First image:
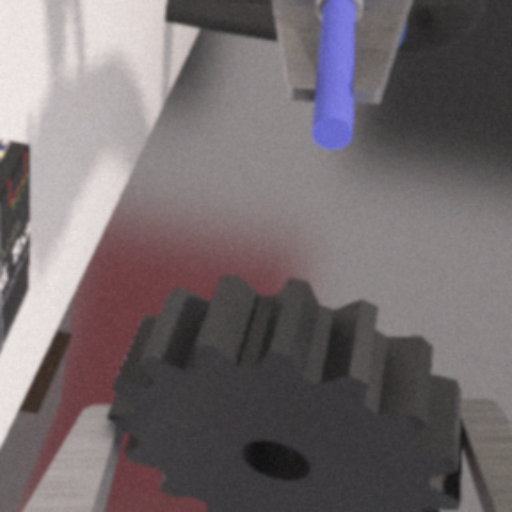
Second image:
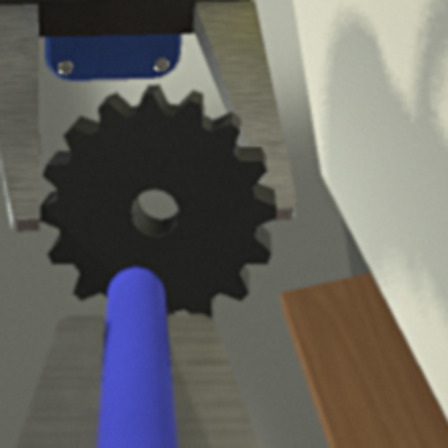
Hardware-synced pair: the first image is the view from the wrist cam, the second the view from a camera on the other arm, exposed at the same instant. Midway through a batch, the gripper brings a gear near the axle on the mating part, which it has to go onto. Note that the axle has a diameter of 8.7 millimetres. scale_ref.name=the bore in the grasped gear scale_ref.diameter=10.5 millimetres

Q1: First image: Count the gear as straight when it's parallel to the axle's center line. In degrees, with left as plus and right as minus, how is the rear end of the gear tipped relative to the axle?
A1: +7°

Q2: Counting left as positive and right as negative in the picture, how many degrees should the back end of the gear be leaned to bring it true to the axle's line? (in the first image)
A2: -7°

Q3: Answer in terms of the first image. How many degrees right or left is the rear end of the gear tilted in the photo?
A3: 7° left.

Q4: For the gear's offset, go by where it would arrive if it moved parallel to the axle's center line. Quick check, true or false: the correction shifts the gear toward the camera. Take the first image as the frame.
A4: True

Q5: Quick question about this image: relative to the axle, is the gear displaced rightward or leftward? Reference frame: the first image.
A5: It's displaced leftward.
